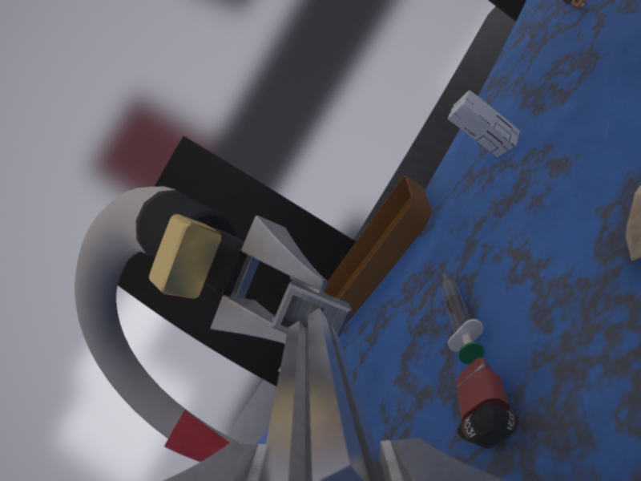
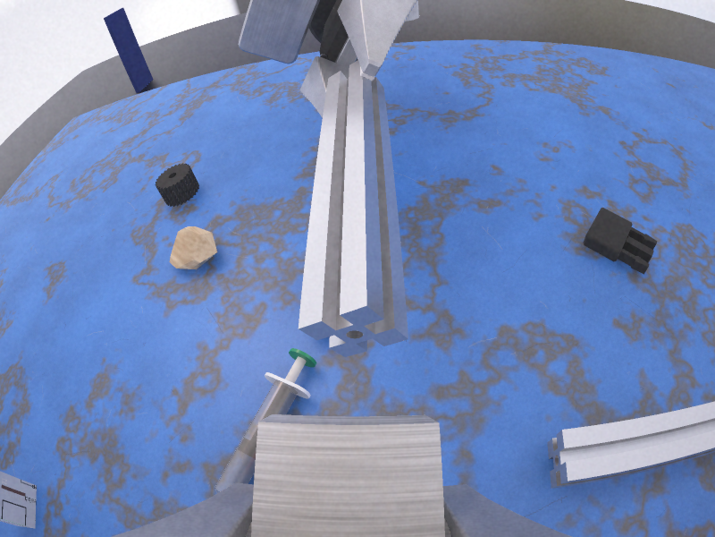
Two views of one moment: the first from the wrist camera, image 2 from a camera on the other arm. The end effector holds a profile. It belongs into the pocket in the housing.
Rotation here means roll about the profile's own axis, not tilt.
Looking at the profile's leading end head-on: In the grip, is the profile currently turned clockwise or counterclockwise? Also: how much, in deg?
31° clockwise
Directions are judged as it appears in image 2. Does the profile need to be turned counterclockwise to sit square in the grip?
yes
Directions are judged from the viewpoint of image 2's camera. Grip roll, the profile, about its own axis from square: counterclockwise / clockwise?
clockwise
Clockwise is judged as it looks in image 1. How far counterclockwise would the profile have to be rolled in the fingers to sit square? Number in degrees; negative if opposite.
-31
